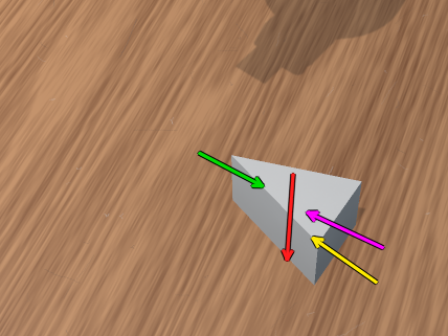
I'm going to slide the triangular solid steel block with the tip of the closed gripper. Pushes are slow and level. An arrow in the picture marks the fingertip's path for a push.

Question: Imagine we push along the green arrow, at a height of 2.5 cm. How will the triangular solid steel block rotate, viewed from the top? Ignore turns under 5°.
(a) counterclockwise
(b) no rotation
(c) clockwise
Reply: b
